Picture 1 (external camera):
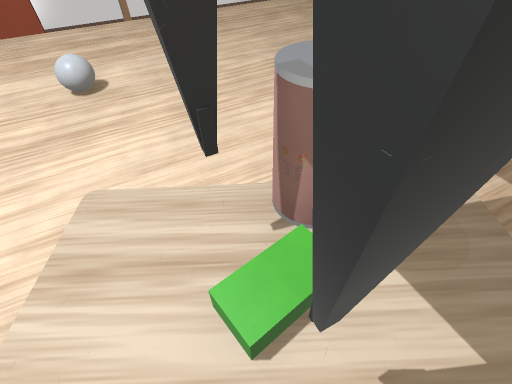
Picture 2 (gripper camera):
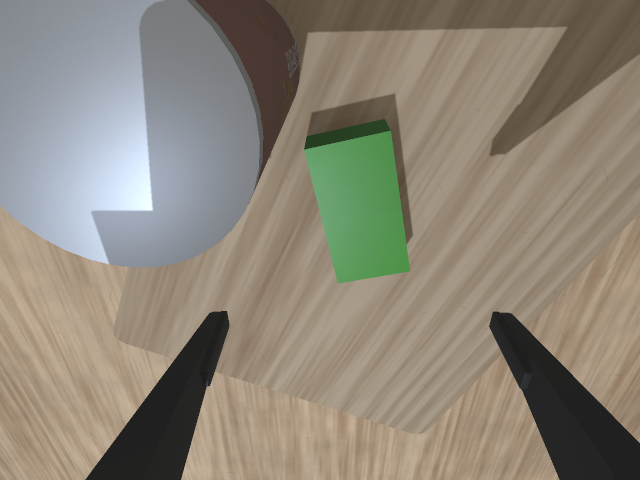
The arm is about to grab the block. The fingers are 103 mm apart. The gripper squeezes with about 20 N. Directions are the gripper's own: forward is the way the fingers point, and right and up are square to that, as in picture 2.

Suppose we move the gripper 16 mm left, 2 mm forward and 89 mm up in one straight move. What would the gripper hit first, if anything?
The can

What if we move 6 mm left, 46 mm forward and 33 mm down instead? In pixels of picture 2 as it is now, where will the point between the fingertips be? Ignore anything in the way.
(340, 307)

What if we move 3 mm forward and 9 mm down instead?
(357, 330)

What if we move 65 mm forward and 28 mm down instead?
(350, 278)

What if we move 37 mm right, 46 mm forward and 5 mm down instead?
(426, 264)

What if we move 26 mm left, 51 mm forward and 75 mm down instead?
(306, 354)

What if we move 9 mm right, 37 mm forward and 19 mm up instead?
(374, 230)

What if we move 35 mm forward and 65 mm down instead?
(351, 364)
